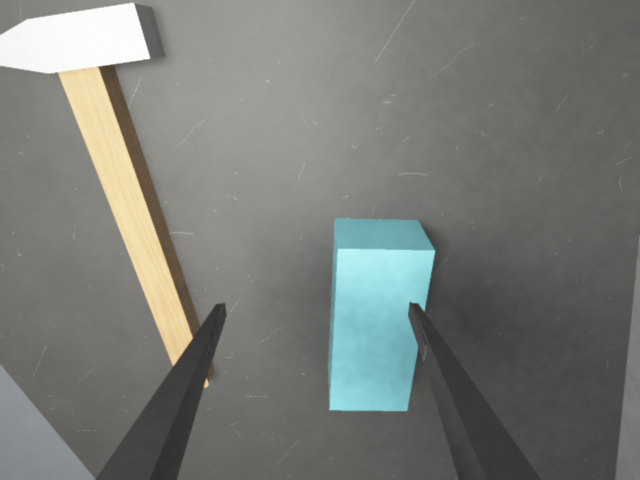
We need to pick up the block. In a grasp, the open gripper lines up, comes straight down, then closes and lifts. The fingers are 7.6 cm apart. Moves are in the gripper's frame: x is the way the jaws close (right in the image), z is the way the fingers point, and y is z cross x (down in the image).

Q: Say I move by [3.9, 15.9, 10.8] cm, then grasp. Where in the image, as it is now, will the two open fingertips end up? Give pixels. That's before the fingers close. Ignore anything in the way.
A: [319, 387] and [410, 386]

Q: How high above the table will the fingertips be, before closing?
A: 1.3 cm

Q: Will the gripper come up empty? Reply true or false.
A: true

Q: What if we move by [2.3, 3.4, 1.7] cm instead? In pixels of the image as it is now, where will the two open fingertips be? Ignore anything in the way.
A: [286, 344] and [439, 343]

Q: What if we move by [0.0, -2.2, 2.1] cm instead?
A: [230, 240] and [403, 239]

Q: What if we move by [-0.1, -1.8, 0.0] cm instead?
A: [218, 271] and [410, 270]

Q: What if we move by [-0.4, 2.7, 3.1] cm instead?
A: [236, 315] and [383, 315]

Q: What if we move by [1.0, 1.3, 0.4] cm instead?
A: [254, 327] and [427, 327]

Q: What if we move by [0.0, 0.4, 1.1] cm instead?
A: [232, 301] and [402, 300]

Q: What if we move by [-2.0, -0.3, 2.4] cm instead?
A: [193, 273] and [356, 273]

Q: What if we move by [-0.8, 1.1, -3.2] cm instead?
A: [187, 390] and [401, 388]
